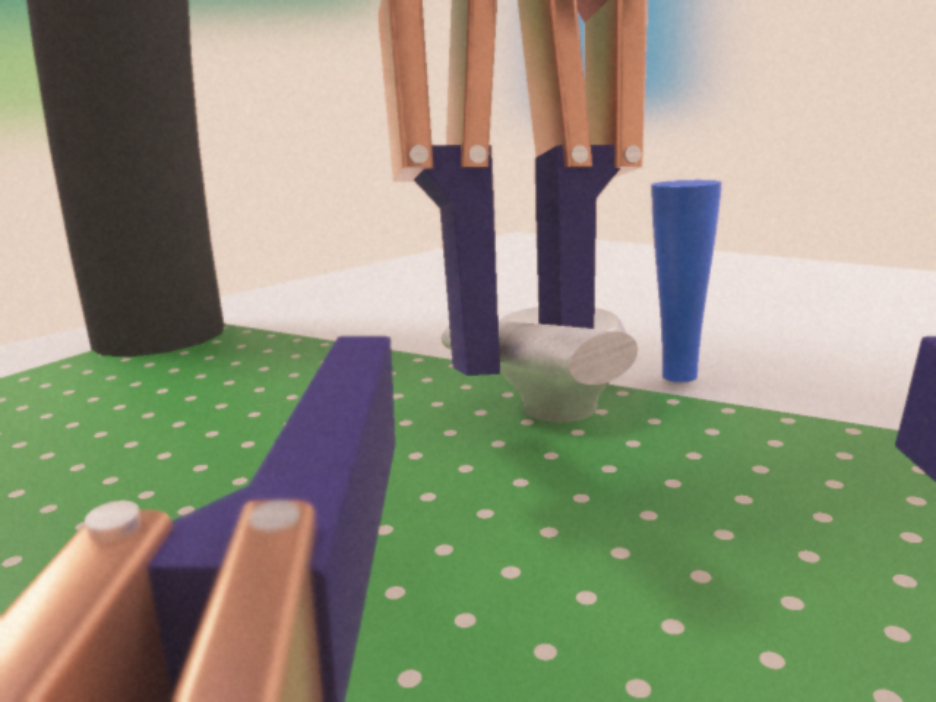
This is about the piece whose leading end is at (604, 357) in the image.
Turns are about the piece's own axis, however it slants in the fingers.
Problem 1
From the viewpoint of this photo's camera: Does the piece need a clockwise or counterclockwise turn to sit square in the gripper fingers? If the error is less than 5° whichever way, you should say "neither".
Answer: Clockwise

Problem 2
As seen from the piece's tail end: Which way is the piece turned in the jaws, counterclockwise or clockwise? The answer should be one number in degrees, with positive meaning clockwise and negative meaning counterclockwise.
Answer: 16

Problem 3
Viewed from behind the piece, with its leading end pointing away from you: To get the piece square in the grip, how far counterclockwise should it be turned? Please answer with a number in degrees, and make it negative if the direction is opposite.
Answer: 16

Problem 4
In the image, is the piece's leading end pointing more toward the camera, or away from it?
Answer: Toward

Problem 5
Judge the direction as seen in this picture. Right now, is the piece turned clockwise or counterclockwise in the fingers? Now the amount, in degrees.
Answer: 16° counterclockwise
